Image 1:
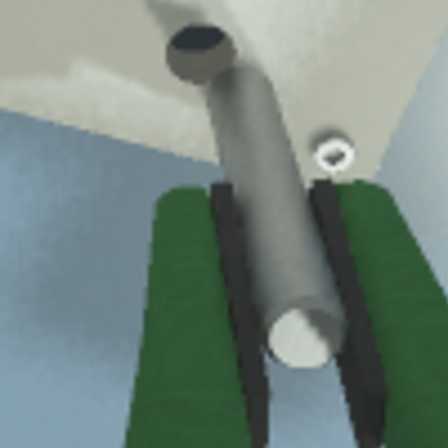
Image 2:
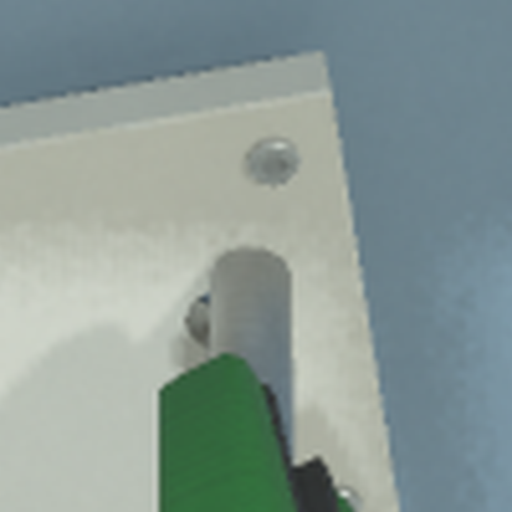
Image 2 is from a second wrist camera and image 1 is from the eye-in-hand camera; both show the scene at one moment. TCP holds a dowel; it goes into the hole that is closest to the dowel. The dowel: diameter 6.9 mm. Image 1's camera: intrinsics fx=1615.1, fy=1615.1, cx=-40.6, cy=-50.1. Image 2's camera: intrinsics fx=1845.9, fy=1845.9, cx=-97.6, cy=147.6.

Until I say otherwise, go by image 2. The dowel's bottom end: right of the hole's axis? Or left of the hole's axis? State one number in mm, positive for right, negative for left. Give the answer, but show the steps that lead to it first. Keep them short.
Tip at (250, 273), hole at (225, 320)
Gap along the axis ≈ 0.4 mm
Pushed straight in, it lands at (250, 270)
Its miss has a component of 30.1 px right
Scale that way ≈ 11.54 px/mm
Offset = 30.1 / 11.54 = 2.6 mm
Answer: 2.6
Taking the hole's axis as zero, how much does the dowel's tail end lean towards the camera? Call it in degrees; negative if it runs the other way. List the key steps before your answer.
If it were straight, the dowel would be seen about 39° from end-on
It's seen about 40° from end-on
Its tail end leans 40 - 39 = 1° farther from the camera, so its tip points closer to the camera
Answer: -1
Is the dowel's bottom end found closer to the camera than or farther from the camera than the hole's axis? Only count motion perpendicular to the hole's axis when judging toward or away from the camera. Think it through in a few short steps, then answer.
Image 2: tip at (250, 273), hole at (225, 320)
Image 1: tip at (239, 93), hole at (200, 54)
Let g be the gap along the axis, d the offset away from image 2's camera, and s the offset to the right in image 2
s ≈ 2.6 mm
In image 2 it looks -3.9 mm out along the axis: 0.64 g + 0.76 d - 0.01 s = -3.9
In image 1 it looks 4.5 mm out along the axis: 0.52 g - 0.46 d + 0.72 s = 4.5
Solving: g = 0.3 mm, d = -5.4 mm
Answer: Closer
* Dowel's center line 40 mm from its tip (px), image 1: (305, 334)
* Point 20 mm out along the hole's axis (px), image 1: (221, 170)
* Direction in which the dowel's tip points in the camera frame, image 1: [0.03, -0.39, 0.92]
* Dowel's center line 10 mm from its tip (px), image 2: (250, 351)
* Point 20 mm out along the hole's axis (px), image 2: (241, 481)
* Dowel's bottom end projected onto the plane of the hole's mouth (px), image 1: (239, 91)
